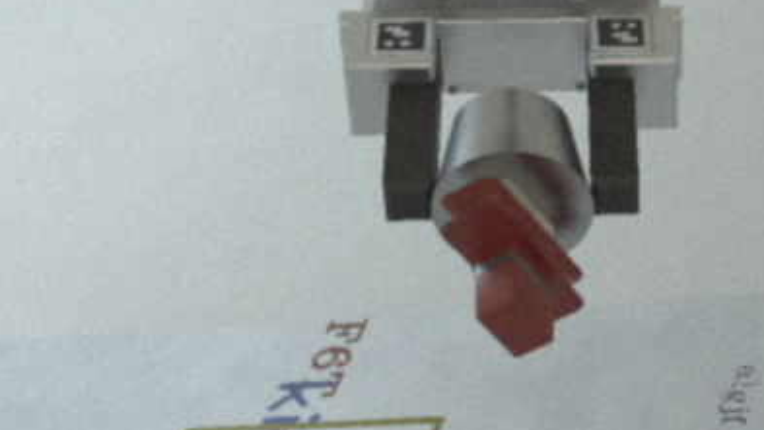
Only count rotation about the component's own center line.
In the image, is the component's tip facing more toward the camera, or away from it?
Toward

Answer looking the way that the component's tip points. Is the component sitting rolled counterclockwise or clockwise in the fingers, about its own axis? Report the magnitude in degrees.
Clockwise, 30°

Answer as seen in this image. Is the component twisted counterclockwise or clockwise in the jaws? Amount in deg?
Counterclockwise, 30°

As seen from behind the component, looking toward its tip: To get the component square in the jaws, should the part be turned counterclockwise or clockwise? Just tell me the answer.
Counterclockwise

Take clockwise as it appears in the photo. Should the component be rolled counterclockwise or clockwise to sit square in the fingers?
Clockwise
